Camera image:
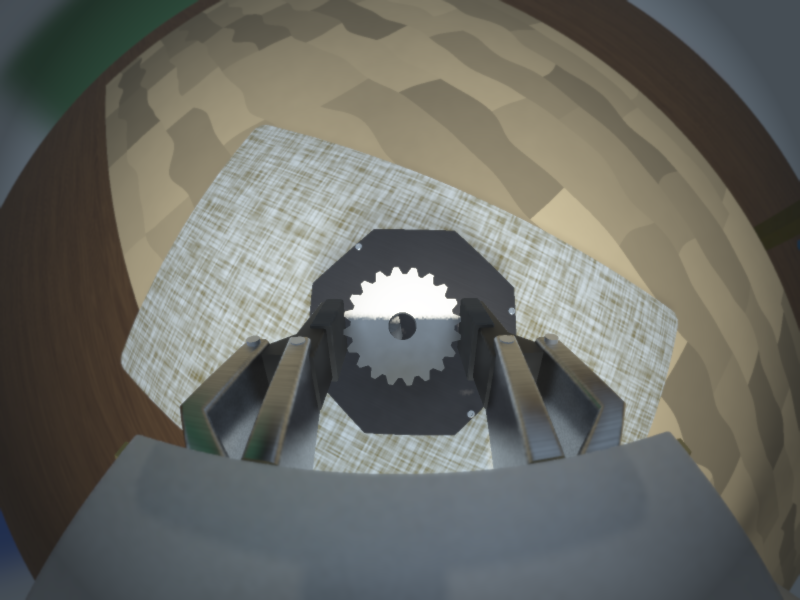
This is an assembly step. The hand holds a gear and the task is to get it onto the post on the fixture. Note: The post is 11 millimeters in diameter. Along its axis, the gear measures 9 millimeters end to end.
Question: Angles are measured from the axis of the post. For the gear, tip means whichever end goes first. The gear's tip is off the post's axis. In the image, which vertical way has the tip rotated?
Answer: Up
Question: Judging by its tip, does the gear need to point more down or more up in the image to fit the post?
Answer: down
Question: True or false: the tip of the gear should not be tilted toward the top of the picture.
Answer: True
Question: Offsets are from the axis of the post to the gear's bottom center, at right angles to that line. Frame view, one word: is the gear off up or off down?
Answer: down
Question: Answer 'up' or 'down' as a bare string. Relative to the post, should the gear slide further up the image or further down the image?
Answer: up
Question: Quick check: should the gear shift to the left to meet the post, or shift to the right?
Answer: It should shift to the left.
